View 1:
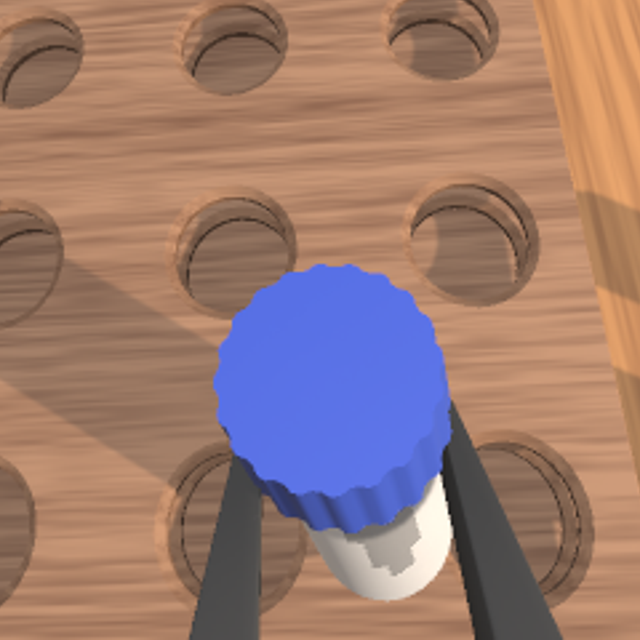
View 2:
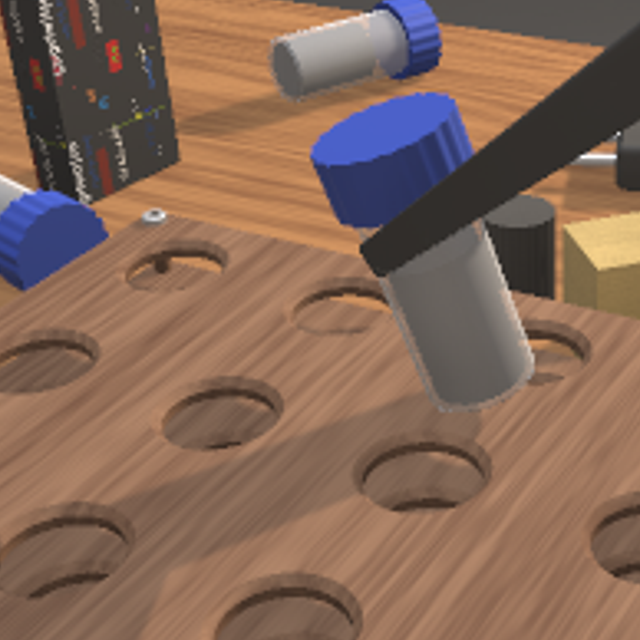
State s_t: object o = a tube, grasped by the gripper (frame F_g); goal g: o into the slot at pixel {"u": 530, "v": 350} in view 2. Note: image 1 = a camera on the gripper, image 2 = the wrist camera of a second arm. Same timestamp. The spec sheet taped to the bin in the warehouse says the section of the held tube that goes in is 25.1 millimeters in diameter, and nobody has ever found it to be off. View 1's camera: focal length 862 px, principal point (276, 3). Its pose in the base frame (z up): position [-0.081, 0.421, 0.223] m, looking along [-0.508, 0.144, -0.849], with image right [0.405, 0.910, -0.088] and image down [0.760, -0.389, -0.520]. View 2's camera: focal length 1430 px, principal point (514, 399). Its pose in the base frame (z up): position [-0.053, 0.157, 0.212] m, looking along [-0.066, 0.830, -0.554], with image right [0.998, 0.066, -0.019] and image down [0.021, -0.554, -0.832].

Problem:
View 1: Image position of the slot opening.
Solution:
(511, 517)
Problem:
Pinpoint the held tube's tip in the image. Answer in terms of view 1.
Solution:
(383, 520)
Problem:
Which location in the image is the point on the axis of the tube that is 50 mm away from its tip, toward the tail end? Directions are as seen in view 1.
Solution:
(341, 409)
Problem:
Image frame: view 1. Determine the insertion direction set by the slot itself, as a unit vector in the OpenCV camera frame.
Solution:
[0.09, 0.52, 0.85]
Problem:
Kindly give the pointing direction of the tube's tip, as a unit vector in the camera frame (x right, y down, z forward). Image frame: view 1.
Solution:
[0.20, 0.72, 0.66]
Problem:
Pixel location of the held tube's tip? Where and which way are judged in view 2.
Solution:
(483, 382)
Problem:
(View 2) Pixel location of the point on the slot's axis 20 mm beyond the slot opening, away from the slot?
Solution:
(529, 276)
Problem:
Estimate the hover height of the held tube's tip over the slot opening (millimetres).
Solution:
5 mm
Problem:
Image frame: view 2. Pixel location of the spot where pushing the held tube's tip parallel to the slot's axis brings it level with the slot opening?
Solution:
(483, 401)
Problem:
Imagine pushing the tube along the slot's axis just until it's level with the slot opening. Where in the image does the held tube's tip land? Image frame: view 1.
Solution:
(382, 521)
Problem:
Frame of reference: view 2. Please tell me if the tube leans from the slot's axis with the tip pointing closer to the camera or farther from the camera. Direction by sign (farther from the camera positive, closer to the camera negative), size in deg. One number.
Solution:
-2
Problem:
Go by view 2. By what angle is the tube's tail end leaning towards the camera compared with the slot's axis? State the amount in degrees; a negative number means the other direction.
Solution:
-2
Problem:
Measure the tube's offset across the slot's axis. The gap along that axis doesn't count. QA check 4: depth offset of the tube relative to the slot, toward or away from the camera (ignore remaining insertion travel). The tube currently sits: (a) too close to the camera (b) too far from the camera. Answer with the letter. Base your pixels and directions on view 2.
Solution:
a
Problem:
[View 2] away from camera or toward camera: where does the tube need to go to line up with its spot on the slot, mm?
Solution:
away from camera, 21 mm
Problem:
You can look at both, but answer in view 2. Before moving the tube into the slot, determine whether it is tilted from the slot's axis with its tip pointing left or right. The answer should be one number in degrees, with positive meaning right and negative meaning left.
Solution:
17
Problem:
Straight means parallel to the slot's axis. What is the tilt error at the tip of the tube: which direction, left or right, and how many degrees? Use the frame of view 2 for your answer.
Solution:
Right, 17°
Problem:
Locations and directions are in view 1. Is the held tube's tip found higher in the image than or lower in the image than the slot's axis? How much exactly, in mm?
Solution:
Lower, 1 mm
